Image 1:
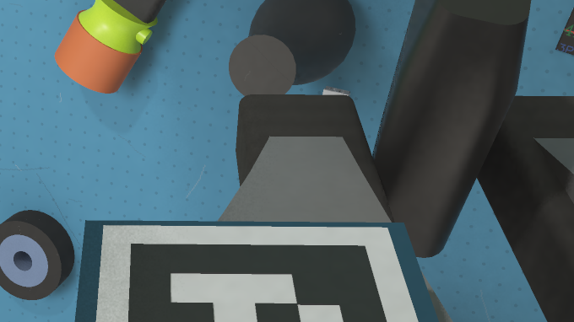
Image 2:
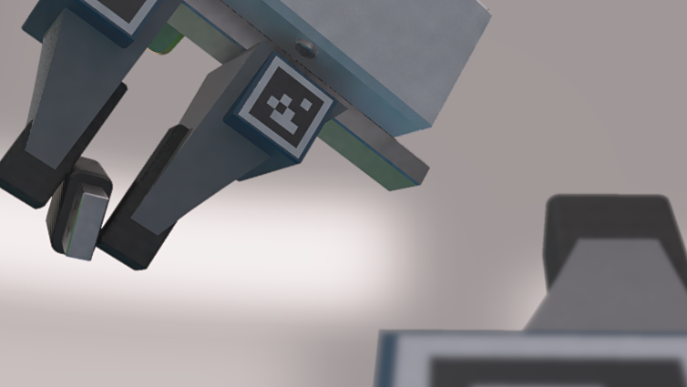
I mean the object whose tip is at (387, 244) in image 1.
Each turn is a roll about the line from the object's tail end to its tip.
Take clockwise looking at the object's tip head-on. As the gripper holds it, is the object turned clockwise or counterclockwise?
counterclockwise

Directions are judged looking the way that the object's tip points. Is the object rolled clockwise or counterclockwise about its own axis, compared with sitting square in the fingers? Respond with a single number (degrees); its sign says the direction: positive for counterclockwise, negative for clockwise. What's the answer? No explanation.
-20

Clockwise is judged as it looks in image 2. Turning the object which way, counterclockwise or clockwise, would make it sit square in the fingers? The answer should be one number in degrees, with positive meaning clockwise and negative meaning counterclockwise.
20

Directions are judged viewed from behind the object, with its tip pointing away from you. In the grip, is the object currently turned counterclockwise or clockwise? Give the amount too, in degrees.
clockwise, 20°
